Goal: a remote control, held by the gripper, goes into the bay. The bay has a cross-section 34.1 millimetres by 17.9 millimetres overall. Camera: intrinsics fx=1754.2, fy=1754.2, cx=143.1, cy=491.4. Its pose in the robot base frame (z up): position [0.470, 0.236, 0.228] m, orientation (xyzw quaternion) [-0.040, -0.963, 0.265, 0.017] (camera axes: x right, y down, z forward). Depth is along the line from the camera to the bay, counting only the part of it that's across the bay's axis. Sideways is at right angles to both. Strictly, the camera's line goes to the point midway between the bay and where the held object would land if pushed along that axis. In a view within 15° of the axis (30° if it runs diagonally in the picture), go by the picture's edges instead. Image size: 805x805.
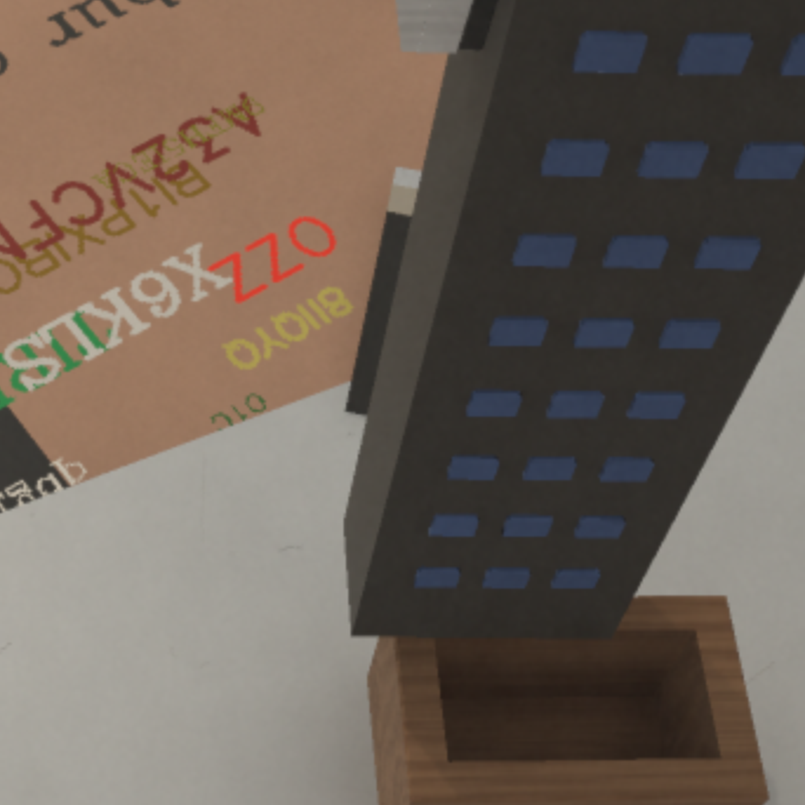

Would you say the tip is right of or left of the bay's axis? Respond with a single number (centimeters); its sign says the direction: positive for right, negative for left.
-1.72

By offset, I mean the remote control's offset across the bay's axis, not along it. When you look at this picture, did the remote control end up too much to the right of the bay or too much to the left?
left

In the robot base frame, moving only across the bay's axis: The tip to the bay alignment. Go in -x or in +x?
-x

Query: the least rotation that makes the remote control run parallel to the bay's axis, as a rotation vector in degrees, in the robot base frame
[-1, 0, 0]

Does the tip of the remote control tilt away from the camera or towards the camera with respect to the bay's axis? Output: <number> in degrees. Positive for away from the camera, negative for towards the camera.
-1

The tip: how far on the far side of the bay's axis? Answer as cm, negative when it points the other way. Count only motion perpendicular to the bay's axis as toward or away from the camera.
0.76

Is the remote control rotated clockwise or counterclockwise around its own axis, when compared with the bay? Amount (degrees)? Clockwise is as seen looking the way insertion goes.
1 degree clockwise

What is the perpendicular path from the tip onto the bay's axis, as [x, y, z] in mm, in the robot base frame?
[-10.5, 15.7, 0.0]

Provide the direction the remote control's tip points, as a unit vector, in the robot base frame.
[0.01, 0.02, -1.00]
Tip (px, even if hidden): (473, 583)
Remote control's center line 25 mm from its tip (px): (511, 480)
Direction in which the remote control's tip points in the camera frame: [-0.02, 0.53, 0.85]
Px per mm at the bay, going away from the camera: 7.0
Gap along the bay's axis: 0.21 cm
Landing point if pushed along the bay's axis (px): (470, 590)
